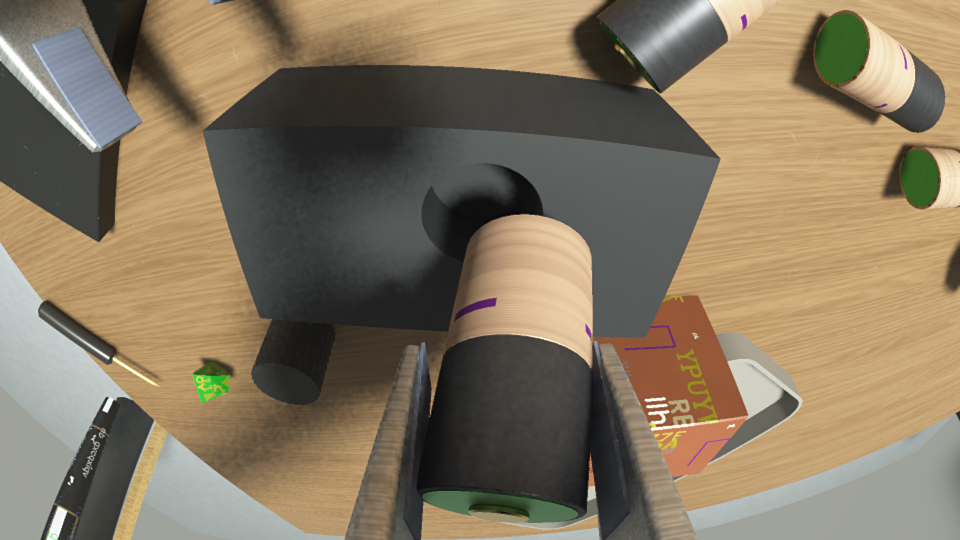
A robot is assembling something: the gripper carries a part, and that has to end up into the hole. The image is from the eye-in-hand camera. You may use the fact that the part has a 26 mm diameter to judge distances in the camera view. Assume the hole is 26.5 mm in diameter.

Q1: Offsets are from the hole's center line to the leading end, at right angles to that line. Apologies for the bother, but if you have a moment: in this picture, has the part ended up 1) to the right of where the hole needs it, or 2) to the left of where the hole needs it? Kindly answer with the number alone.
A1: 1

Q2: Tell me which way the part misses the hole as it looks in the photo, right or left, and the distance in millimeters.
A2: Right, 9 millimeters

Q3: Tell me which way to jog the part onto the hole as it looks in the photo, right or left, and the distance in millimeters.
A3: Left, 9 millimeters

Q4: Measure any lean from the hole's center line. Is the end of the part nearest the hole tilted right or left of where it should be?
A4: right

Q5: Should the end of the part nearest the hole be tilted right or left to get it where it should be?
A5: left

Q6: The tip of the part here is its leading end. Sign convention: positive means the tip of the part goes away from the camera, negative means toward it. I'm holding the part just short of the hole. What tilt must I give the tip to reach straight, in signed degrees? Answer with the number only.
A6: 8

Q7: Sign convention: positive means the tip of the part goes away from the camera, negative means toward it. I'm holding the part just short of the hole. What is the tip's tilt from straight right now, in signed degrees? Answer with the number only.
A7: -8

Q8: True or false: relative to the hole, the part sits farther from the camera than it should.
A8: True
